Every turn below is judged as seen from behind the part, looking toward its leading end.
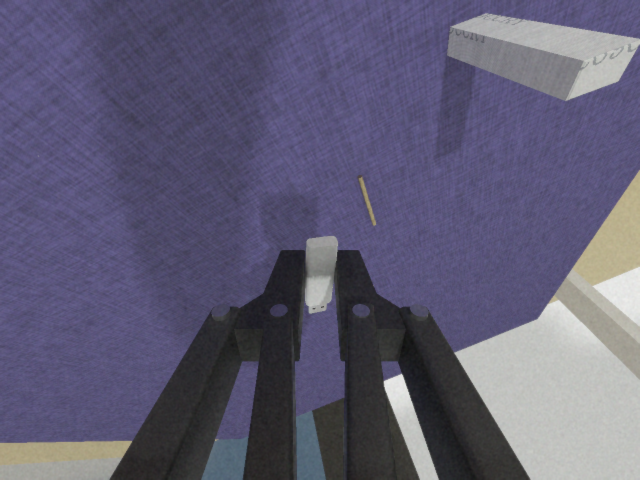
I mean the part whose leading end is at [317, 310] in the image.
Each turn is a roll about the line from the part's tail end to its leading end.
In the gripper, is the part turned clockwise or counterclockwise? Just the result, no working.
Counterclockwise
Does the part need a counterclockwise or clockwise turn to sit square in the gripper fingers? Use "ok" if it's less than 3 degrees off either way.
Clockwise
